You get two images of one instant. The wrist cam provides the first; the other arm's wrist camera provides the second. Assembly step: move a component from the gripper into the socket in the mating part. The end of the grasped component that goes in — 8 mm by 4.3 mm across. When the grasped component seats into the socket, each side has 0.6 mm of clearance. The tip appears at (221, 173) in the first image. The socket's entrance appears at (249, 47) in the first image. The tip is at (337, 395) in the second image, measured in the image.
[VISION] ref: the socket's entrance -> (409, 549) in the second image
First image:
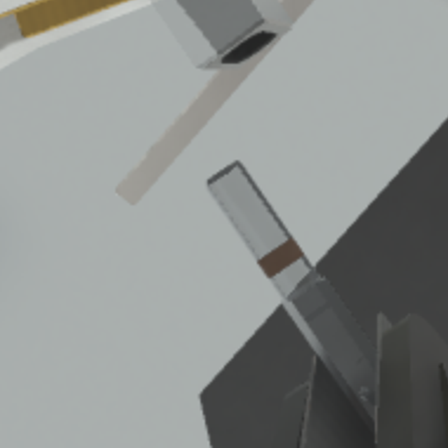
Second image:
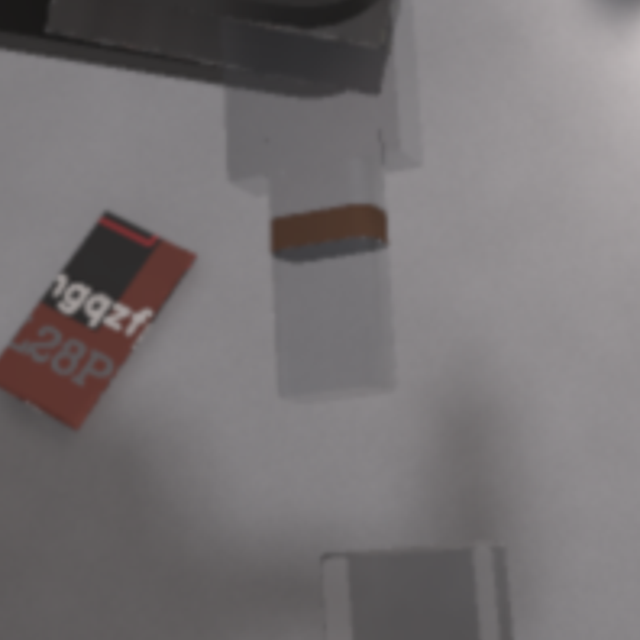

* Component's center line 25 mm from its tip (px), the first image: (350, 360)
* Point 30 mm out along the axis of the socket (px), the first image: (399, 267)
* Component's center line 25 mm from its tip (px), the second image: (318, 47)
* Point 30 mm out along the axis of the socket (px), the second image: (378, 155)
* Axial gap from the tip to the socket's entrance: 10.2 mm
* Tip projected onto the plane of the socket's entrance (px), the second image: (348, 548)
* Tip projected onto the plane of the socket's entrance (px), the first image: (169, 97)

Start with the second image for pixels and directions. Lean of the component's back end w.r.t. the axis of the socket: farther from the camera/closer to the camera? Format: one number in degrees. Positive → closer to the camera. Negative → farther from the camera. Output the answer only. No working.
0

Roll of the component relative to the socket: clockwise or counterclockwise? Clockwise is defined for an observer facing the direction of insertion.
Clockwise

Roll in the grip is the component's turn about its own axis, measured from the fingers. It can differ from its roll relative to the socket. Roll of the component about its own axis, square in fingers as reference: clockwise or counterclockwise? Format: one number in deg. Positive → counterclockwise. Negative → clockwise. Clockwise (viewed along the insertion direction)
-24

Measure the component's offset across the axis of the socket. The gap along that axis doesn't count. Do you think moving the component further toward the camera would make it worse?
Yes

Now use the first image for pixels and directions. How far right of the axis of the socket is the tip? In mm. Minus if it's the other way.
-10.4
